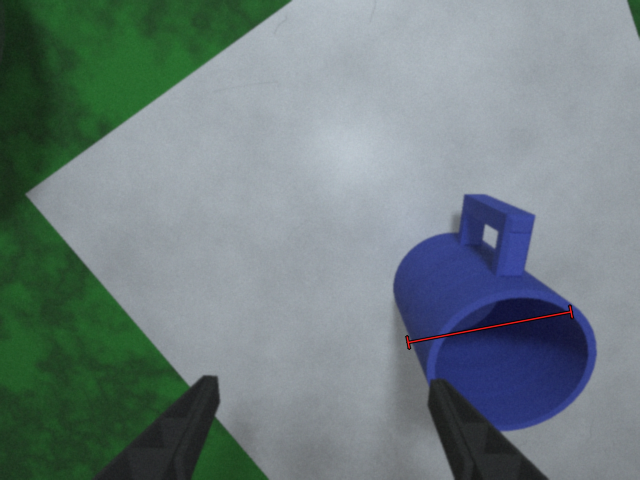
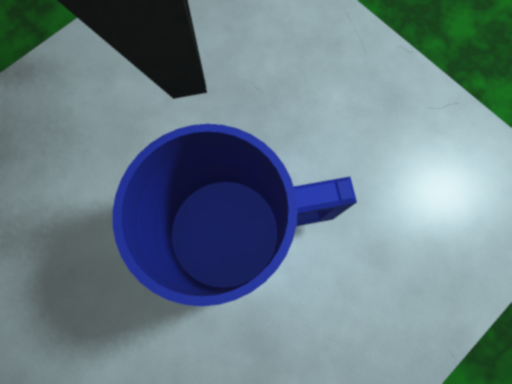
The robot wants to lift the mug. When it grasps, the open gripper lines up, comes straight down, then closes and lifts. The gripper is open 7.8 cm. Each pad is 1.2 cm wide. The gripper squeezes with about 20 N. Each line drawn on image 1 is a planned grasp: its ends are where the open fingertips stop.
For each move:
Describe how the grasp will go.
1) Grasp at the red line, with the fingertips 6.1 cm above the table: It's held firmly, and lifts cleanly.
